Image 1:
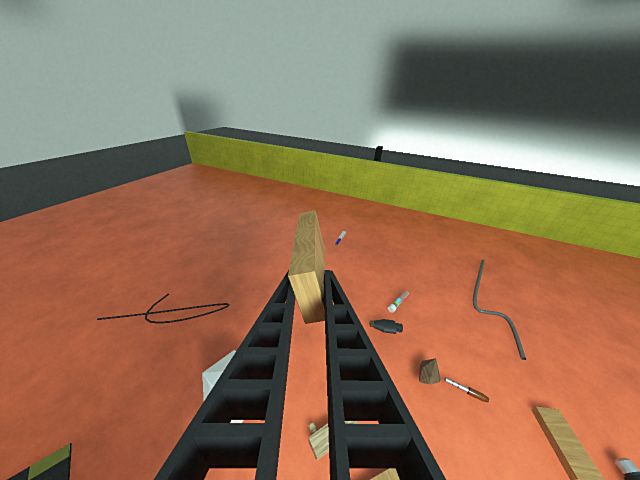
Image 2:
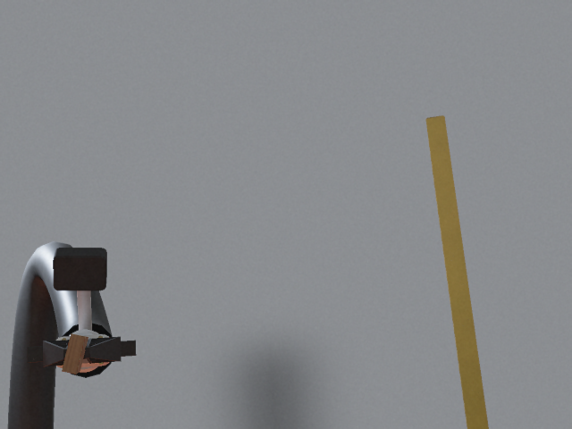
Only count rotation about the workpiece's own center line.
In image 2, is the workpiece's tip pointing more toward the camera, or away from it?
Toward

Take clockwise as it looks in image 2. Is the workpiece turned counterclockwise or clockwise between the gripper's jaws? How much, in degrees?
Clockwise, 15°
